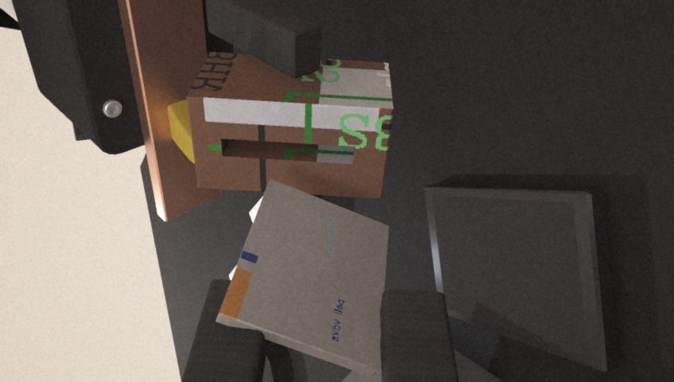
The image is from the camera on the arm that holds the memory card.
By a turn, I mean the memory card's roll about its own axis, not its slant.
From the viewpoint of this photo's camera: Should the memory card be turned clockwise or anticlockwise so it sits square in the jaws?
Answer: anticlockwise

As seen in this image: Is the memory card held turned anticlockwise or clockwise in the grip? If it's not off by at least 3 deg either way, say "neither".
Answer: clockwise
